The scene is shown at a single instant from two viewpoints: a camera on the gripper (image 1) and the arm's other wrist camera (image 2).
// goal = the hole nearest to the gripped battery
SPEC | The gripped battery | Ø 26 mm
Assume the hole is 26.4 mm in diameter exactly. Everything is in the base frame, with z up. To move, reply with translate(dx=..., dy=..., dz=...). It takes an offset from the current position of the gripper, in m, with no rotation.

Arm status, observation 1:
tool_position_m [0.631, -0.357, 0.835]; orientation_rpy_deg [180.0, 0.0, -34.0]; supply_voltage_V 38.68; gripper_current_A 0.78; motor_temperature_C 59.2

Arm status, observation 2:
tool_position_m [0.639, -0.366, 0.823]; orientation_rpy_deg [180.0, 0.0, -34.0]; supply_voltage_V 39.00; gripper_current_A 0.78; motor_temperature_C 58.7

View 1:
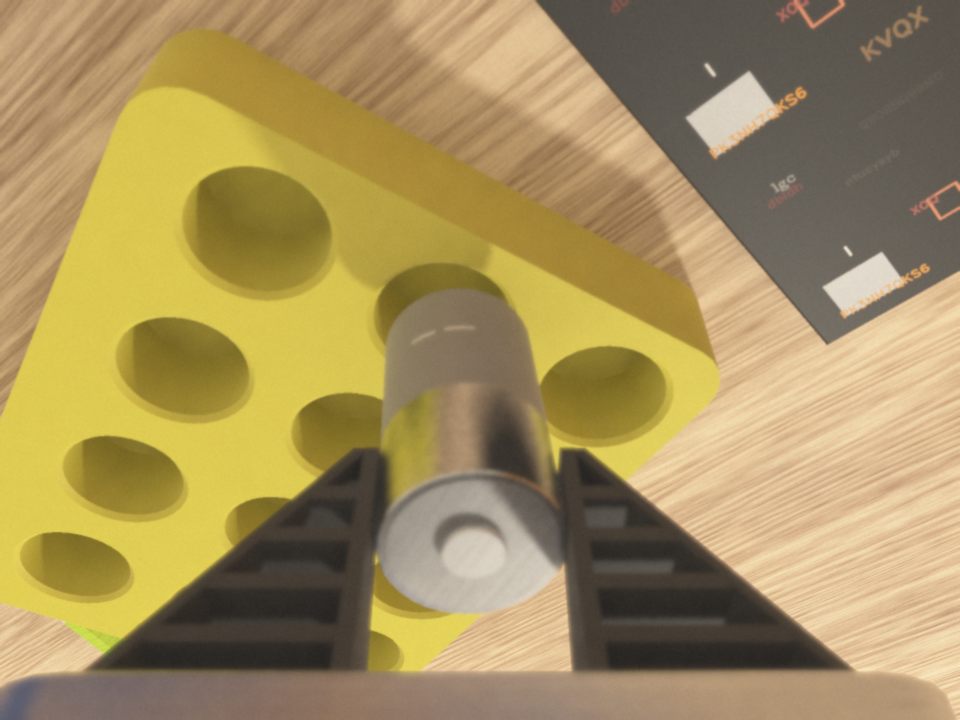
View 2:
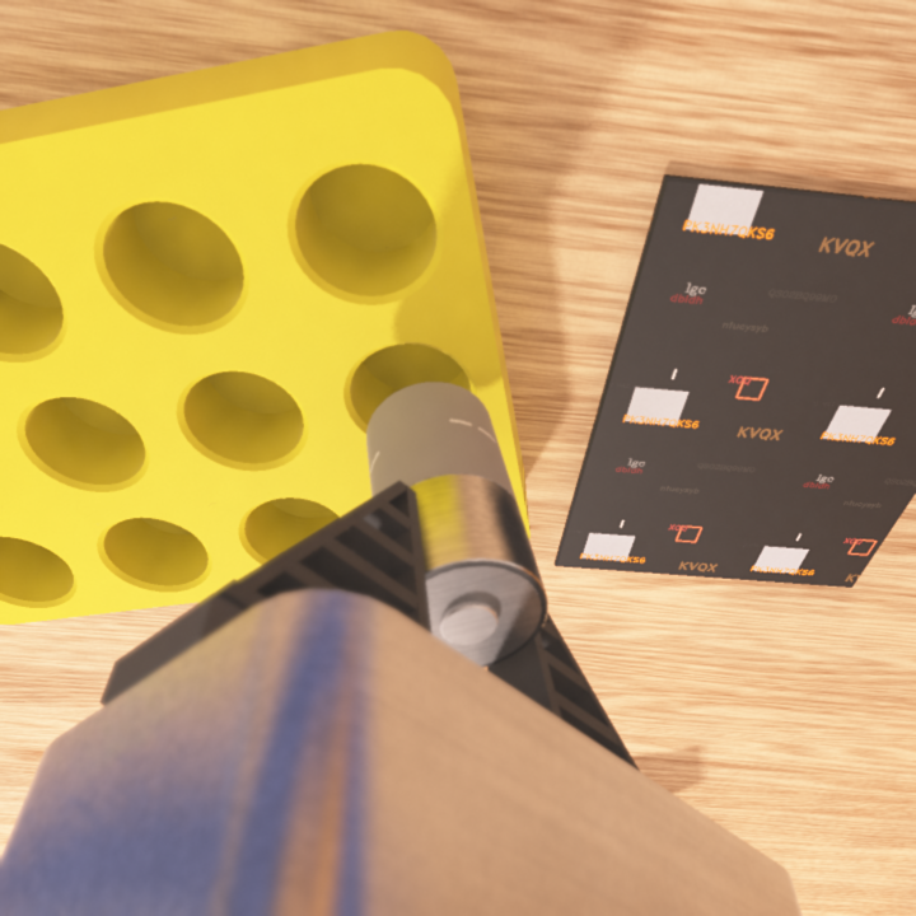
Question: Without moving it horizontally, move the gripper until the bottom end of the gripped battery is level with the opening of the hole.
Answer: translate(dx=0.000, dy=0.000, dz=-0.012)
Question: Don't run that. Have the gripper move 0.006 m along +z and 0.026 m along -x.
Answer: translate(dx=-0.026, dy=0.000, dz=0.006)
